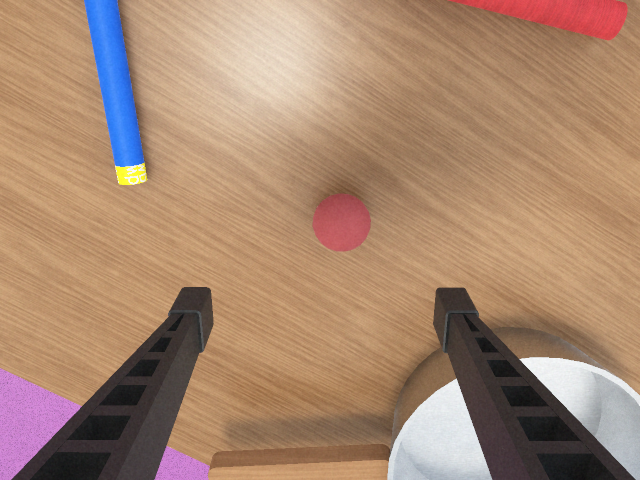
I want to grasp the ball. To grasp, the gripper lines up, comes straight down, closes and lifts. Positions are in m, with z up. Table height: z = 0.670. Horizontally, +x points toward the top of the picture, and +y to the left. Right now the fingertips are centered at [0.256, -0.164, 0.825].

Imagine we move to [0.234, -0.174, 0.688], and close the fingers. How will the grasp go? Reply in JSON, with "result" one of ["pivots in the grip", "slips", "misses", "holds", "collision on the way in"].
{"result": "holds"}
